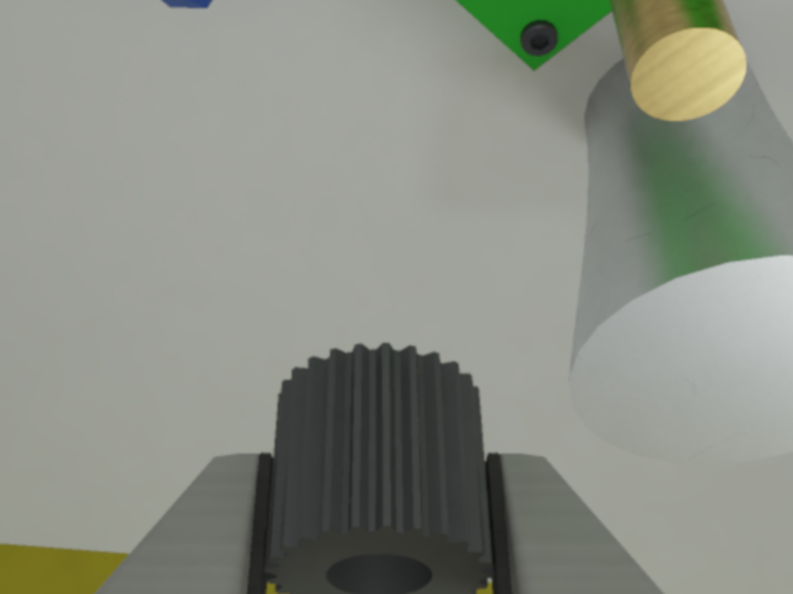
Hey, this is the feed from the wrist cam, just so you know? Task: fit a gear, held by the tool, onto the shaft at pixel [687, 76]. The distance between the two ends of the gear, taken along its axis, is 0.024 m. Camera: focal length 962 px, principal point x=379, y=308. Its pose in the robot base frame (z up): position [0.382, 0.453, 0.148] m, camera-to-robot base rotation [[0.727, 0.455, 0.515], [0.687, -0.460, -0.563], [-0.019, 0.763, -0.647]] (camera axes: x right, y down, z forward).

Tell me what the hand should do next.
Tilt the gear's tail end 2° toward the camera, pivoting on its leading end. Move the gear 39.3 mm right and 35.4 mm toward the camera. Then guide it straight on.
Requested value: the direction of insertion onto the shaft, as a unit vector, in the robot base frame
[0.00, 0.00, -1.00]
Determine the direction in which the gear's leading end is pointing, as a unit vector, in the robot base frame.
[-0.04, 0.01, -1.00]
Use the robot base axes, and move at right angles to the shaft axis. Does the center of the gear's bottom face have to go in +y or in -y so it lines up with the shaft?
+y
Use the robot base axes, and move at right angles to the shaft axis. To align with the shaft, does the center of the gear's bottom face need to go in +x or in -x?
-x
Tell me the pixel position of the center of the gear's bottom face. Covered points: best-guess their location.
x=379, y=402
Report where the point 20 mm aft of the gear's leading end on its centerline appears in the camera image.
x=379, y=545
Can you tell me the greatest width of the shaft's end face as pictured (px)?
119 px
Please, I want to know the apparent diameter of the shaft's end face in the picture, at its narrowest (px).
87 px
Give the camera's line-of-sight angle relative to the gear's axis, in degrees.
57°
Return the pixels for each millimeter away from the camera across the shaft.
7.8
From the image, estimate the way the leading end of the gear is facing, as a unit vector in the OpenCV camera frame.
[0.00, -0.78, 0.62]
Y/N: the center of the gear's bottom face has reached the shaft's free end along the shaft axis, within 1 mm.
no
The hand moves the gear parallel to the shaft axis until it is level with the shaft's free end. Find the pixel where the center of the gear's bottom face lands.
x=381, y=322
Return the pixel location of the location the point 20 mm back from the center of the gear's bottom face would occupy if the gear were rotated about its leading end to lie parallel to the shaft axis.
x=375, y=543
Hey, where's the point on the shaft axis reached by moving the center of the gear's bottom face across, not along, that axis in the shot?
x=713, y=160
